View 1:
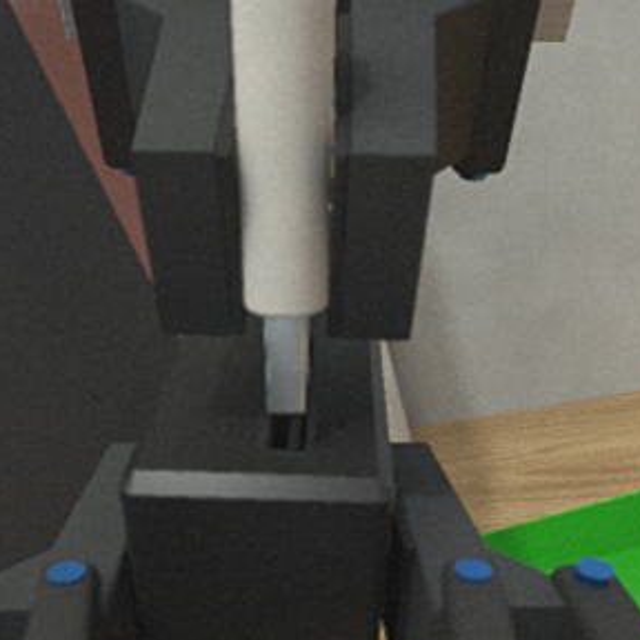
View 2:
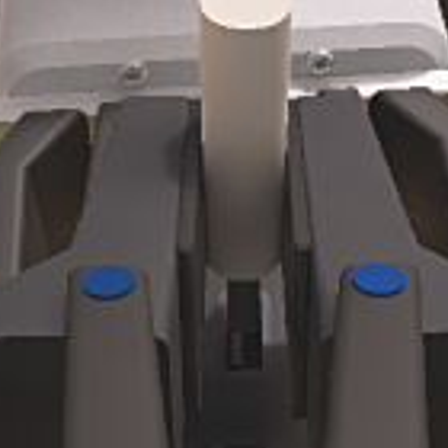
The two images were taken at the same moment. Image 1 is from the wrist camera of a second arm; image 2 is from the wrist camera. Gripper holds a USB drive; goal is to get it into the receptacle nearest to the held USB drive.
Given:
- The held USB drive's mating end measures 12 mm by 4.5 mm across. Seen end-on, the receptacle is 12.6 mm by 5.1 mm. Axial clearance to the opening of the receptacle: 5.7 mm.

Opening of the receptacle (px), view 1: (287, 426)
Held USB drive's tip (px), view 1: (288, 392)
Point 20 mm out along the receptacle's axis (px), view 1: (288, 273)
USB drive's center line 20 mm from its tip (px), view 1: (287, 225)
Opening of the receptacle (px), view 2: (243, 332)
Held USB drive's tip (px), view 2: (242, 298)
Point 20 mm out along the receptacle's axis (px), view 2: (243, 235)
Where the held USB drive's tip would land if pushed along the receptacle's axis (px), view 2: (242, 324)
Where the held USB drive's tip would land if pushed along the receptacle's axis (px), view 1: (288, 431)
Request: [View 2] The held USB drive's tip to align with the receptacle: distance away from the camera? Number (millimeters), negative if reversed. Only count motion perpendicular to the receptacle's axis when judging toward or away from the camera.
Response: -1.5
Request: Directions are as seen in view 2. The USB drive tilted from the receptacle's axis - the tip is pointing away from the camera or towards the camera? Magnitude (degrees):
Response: 1° away
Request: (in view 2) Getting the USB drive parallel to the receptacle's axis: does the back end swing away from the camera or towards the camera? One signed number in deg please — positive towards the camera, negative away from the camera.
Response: -1
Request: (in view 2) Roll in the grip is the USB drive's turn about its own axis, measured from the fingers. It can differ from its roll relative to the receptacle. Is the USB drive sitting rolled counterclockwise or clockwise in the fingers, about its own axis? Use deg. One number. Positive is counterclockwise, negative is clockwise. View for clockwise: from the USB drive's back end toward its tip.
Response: 0
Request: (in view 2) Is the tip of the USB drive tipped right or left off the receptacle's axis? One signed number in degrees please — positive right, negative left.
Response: -1
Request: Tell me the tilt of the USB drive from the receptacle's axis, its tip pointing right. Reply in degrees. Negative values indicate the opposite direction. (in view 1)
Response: 1
